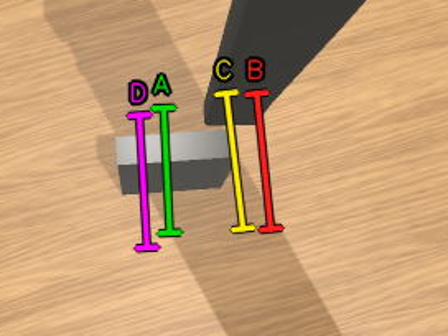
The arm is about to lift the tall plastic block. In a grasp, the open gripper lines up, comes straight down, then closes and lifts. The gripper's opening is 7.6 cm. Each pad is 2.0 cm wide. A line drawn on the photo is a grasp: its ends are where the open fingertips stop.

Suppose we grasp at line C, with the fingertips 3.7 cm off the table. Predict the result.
It's held firmly, and lifts cleanly.
